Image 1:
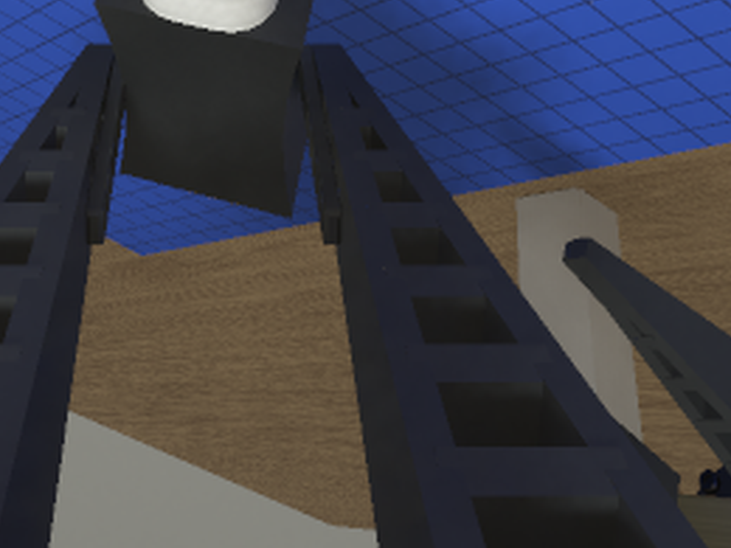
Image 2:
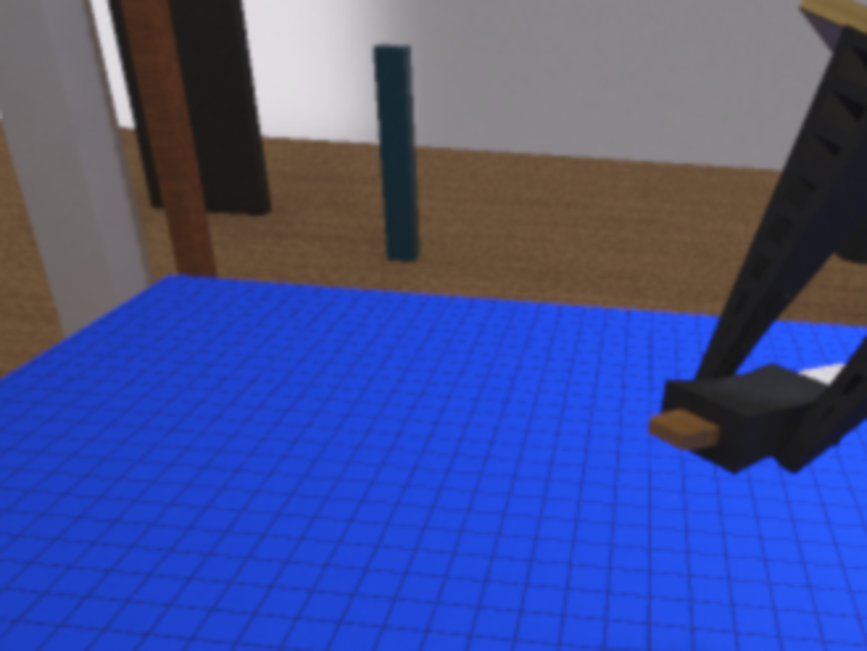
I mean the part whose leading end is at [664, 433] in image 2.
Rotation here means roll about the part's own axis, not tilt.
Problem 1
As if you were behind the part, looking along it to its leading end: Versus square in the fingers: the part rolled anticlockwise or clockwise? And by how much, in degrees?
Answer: Clockwise, 15.2°

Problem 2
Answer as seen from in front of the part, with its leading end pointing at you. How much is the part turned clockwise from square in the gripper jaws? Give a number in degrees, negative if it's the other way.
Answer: -15.2

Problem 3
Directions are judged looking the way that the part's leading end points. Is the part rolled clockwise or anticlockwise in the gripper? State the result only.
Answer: Clockwise

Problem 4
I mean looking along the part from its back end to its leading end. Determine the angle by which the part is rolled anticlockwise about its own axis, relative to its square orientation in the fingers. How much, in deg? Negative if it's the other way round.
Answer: -15.2
